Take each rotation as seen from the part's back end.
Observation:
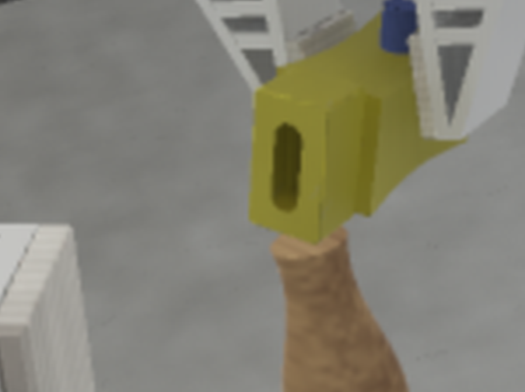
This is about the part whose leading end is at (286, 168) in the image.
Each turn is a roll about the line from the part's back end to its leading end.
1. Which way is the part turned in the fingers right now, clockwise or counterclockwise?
Counterclockwise
